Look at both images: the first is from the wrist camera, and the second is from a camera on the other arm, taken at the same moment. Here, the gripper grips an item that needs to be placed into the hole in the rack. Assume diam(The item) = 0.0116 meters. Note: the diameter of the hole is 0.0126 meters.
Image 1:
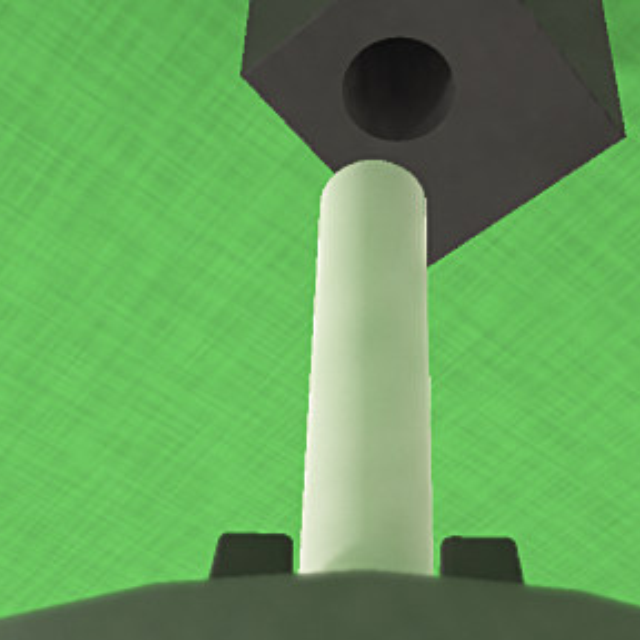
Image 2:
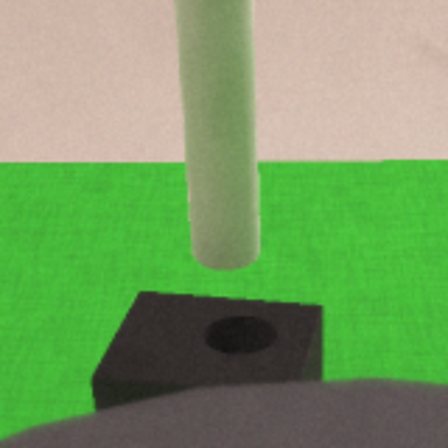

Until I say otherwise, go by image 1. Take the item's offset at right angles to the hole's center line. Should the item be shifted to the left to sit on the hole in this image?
No
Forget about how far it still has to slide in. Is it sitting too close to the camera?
No
